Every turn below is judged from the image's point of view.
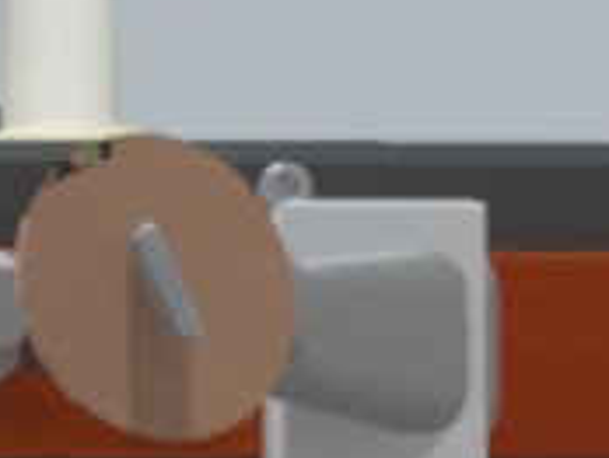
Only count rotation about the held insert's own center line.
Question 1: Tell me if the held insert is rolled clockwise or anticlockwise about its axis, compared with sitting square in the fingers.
anticlockwise
